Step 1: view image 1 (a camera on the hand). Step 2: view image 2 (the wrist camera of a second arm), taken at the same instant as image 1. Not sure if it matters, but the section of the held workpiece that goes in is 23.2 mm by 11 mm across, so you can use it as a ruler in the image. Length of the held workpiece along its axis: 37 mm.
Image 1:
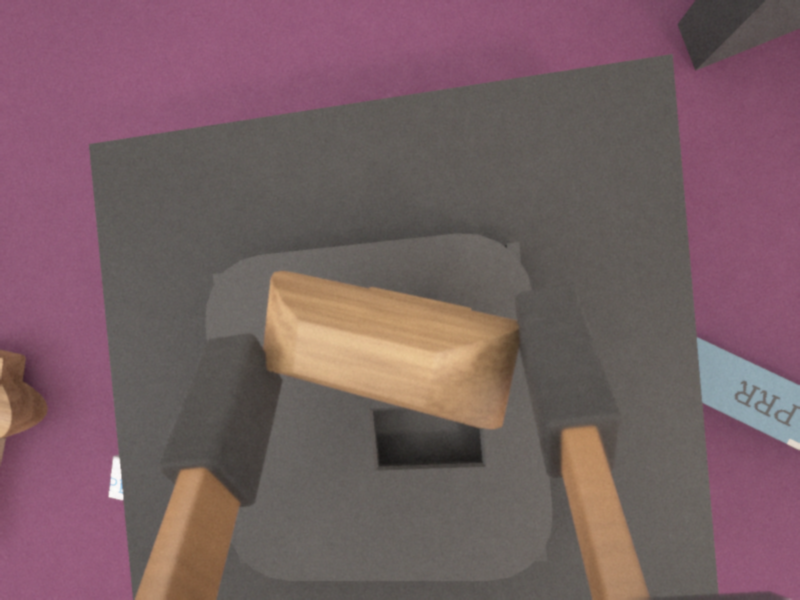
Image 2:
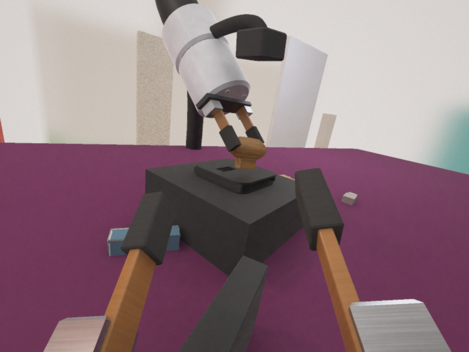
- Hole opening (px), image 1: [426, 437]
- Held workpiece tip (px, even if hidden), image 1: [417, 319]
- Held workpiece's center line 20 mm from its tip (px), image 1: [391, 339]
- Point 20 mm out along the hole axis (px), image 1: [417, 465]
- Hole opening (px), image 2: [226, 168]
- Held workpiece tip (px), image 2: [244, 168]
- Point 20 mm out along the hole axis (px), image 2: [228, 154]
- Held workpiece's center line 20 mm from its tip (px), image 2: [247, 152]
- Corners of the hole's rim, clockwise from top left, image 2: [215, 168], [228, 166], [236, 169], [223, 171]
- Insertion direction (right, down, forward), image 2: [-0.14, 0.94, 0.30]
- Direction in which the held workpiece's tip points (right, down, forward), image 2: [-0.14, 0.98, 0.13]
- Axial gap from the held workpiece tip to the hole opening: 9.5 mm
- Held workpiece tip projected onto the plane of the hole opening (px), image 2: [243, 175]
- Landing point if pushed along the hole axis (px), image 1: [422, 317]

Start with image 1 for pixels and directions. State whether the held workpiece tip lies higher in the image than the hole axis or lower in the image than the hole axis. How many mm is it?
29.9 mm higher

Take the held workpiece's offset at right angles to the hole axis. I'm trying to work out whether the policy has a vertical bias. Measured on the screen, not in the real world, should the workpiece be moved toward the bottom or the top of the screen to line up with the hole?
Bottom

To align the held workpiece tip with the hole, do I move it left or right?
Right

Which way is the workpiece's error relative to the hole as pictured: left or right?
Left

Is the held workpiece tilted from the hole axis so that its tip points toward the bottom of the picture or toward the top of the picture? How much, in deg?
7° up

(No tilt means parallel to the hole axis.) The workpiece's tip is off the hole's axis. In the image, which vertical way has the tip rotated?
Up

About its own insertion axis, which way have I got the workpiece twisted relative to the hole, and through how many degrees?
Clockwise, through 16 degrees.

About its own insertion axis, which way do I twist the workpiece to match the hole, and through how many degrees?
Counterclockwise, through 16 degrees.

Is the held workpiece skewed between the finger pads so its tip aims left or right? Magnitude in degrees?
8° right

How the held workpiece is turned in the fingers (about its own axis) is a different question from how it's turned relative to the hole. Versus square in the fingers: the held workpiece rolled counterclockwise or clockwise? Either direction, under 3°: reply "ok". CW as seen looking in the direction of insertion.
Clockwise
